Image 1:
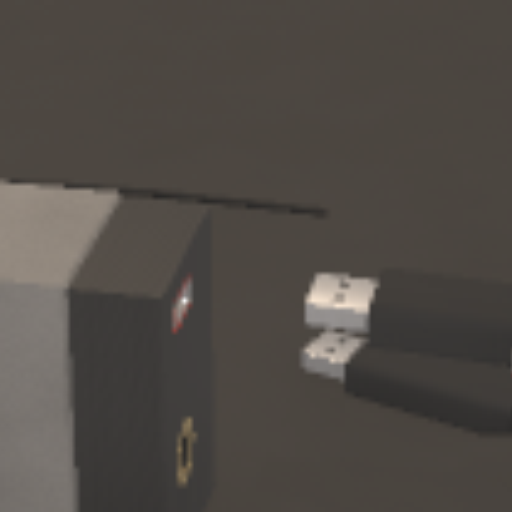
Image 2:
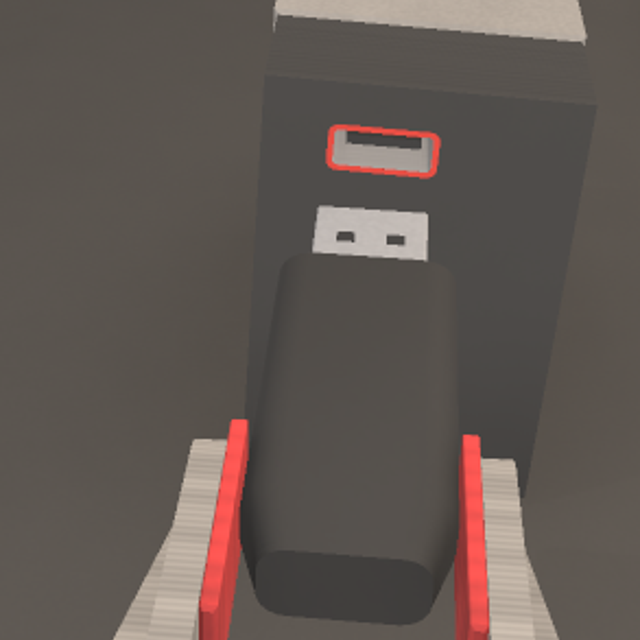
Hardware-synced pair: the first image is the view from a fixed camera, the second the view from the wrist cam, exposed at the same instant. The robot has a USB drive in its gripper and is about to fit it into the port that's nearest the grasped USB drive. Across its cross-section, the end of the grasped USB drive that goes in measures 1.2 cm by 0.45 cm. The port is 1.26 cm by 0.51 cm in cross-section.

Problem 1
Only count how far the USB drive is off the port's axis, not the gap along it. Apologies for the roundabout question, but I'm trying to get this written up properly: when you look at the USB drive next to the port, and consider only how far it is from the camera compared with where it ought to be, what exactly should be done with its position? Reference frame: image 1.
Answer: Move it farther from the camera

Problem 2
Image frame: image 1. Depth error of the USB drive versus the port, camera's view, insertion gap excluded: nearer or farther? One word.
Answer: nearer

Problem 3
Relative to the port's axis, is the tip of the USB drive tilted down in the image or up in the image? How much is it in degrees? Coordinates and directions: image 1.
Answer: up, 2°

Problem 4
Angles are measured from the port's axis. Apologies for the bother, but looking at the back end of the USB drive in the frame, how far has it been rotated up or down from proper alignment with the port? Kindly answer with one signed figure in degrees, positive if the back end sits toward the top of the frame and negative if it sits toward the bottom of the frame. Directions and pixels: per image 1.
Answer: -2°
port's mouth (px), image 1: x=181, y=304
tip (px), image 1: x=310, y=298
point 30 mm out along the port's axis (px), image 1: x=339, y=320
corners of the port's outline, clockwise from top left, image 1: x=189, y=277, x=189, y=301, x=174, y=331, x=174, y=307
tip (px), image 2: x=372, y=225
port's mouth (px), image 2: x=382, y=151
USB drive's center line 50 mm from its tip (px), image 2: x=344, y=580
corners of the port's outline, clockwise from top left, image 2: x=334, y=129, x=434, y=138, x=430, y=172, x=331, y=163
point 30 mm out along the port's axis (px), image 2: x=376, y=288
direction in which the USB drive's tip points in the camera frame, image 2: [0.07, -0.50, 0.86]
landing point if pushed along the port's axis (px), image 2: x=378, y=117
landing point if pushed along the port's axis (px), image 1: x=180, y=284

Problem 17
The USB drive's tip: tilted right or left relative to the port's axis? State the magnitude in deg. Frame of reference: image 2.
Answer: right, 1°
